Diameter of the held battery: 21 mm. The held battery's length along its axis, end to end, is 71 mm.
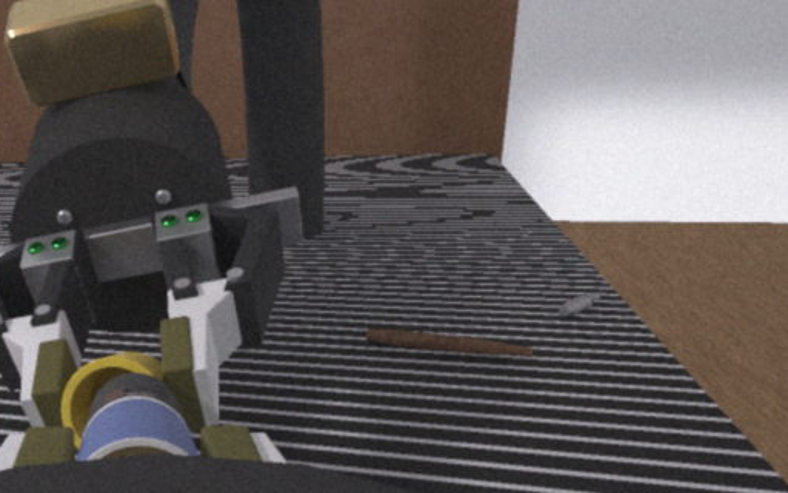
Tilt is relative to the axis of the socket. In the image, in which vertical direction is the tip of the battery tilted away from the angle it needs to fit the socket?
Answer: Up
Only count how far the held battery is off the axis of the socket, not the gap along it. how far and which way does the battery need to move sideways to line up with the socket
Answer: 6.8 mm left
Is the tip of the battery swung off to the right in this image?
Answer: No.
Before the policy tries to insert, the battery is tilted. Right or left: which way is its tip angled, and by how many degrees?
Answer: Left, 9 degrees
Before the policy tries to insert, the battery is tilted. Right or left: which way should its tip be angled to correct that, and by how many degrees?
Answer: Right, 9 degrees
